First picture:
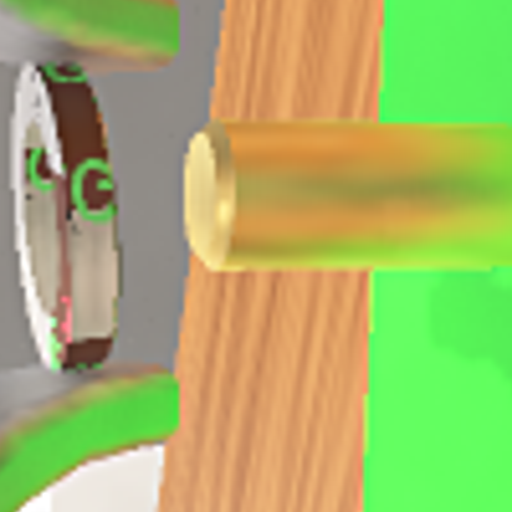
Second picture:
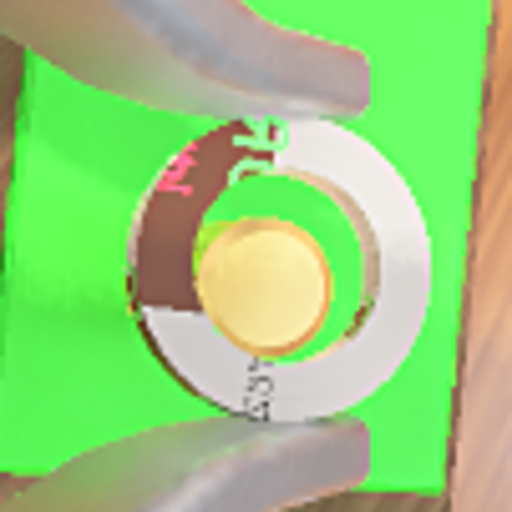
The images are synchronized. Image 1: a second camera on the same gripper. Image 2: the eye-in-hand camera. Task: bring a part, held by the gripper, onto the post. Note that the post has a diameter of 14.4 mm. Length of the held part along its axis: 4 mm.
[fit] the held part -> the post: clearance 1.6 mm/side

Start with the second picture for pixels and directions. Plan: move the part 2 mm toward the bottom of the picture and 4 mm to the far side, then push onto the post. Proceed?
Not yet. Tilt the part's rear end 5° toward the bottom of the picture, pivoting on its leading end. Then make that move, and push it straight on.
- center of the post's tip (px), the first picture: [199, 194]
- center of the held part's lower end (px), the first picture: [84, 214]
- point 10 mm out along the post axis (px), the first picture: [95, 194]
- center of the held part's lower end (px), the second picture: [274, 269]
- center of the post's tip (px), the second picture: [269, 288]
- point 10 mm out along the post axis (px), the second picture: [305, 290]
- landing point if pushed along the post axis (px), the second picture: [234, 269]
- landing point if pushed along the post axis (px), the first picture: [210, 214]

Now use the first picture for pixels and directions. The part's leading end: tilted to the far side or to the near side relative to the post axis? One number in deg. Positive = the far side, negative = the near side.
0

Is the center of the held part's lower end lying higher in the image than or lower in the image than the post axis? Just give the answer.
lower
